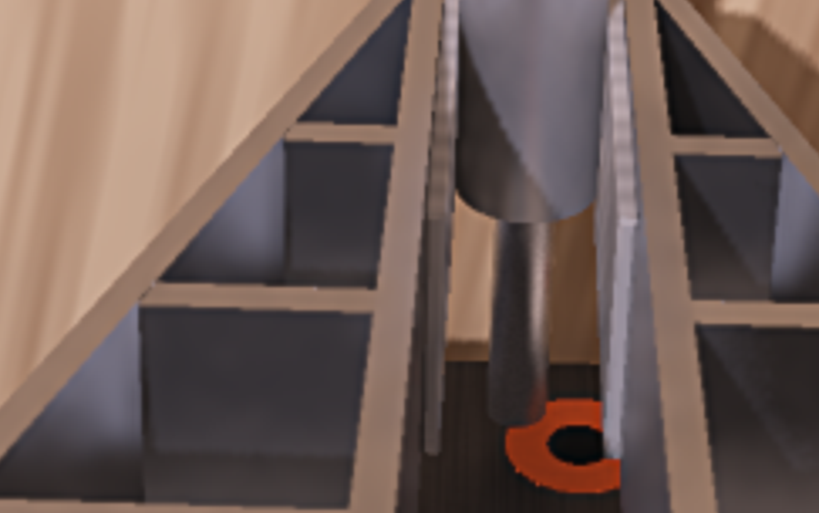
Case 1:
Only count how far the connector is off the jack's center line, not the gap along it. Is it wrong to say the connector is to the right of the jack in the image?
Yes

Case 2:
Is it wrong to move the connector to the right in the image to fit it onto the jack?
No
